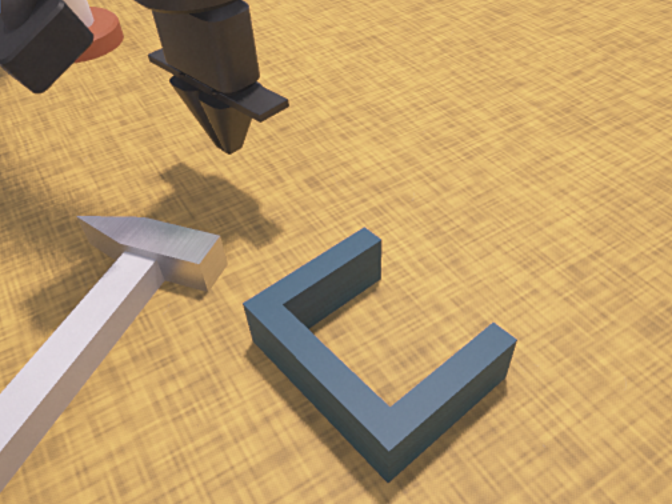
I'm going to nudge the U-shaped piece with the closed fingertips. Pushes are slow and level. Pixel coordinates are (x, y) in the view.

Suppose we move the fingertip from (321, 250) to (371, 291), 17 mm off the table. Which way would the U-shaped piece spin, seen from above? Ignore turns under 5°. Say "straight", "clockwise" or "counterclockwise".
clockwise
